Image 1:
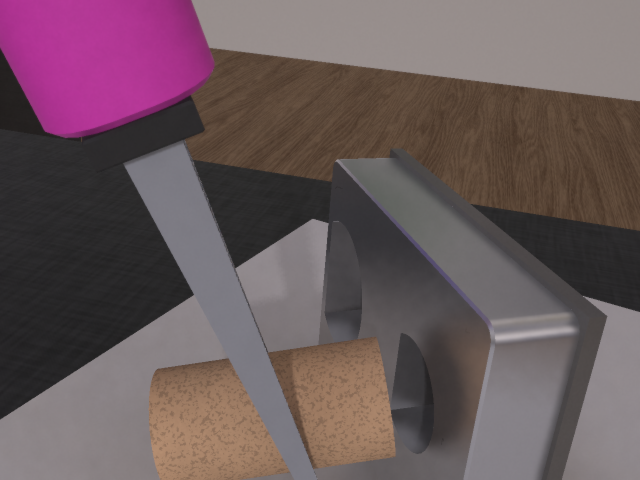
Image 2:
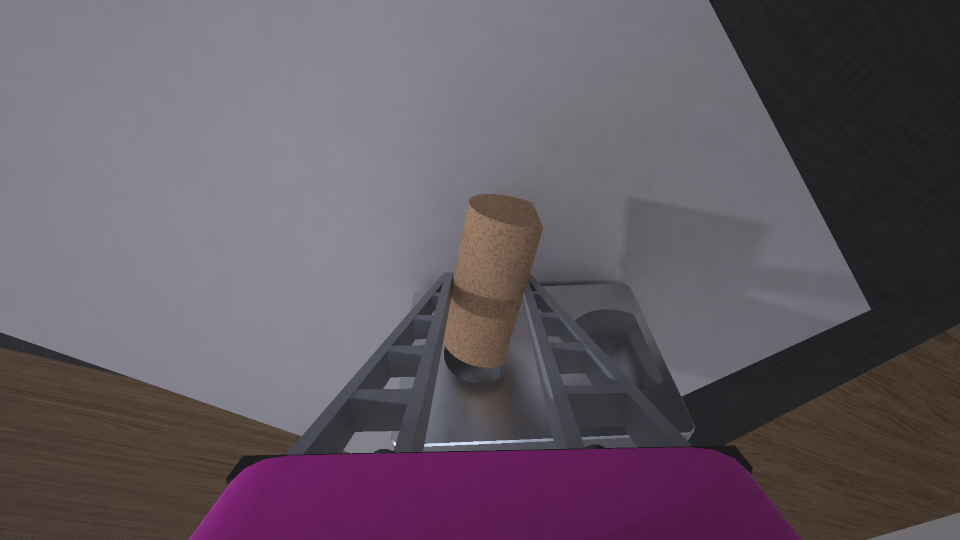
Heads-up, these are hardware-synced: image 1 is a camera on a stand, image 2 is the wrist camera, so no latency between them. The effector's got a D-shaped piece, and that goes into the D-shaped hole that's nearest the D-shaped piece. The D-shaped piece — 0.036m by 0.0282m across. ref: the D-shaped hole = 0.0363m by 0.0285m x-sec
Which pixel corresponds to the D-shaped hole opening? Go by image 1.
(407, 392)

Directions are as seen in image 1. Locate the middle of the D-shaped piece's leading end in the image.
(384, 395)

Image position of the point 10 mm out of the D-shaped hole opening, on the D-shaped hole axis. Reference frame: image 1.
(377, 396)

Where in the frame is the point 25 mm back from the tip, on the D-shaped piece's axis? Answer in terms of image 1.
(303, 407)

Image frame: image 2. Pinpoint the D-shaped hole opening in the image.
(480, 351)

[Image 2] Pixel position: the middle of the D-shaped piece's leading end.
(480, 341)

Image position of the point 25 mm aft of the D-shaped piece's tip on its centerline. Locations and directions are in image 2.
(491, 297)

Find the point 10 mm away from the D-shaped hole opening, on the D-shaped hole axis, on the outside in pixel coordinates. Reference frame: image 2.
(480, 338)

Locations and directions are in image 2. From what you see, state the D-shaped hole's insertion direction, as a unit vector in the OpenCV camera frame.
[0.01, 0.76, 0.65]

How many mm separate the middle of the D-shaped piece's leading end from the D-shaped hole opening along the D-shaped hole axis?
7.5 mm

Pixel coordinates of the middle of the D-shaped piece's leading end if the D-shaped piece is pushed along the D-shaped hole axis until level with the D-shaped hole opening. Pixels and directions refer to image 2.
(480, 351)

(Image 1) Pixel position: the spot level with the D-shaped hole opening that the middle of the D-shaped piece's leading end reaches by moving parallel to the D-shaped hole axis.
(407, 392)

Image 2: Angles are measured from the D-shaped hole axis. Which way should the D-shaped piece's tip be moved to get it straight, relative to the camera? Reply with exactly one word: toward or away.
away

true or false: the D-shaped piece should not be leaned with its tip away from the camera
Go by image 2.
false

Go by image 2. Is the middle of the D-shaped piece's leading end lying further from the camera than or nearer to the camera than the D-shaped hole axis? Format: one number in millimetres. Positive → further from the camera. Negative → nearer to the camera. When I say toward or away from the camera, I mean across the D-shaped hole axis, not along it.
0.0

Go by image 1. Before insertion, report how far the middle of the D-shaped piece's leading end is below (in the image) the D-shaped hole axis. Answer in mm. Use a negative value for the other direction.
0.0
